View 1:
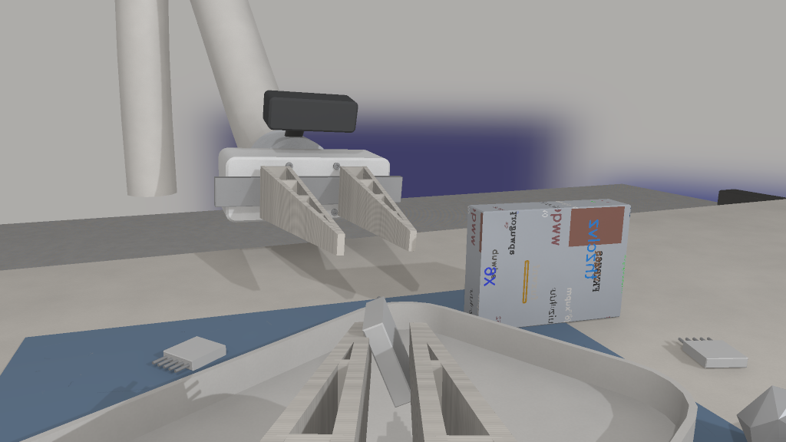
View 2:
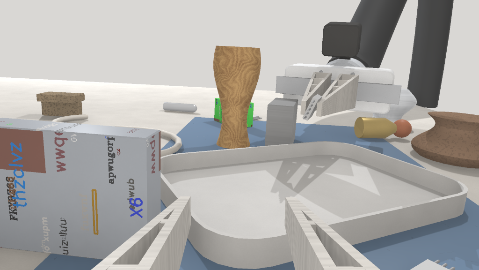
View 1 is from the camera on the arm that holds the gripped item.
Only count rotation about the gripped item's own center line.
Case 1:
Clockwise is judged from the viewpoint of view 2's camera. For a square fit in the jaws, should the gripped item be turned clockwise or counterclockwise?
counterclockwise
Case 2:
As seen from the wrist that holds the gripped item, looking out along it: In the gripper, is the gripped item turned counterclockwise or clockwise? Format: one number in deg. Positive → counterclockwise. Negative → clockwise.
22
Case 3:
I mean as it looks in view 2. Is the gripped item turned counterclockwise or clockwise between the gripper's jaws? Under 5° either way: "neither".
clockwise
